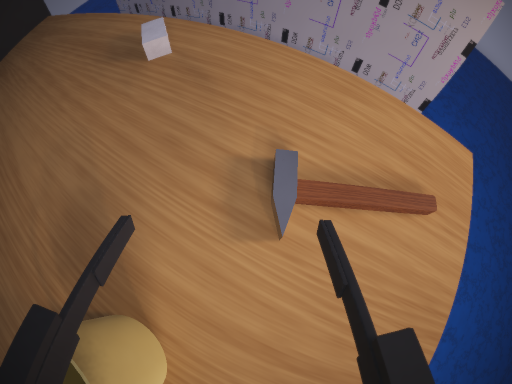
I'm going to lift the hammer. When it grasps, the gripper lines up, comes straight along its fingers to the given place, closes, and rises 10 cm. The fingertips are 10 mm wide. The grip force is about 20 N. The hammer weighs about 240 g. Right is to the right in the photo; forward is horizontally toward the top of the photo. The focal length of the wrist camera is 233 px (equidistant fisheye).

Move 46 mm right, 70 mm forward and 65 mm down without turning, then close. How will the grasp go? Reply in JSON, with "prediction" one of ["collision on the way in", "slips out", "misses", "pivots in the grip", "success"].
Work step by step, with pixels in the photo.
Open fingertips: (231, 160) and (339, 163)
Their height above the table: 27 mm
Way in: clear.
Between the pads: nothing. They close 4 mm to the side of it.
Answer: {"prediction": "misses"}

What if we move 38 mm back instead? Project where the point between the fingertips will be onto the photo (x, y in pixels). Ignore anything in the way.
(219, 303)

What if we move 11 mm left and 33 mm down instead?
(210, 236)

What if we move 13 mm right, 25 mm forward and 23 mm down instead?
(248, 194)

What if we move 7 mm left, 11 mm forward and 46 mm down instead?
(220, 224)
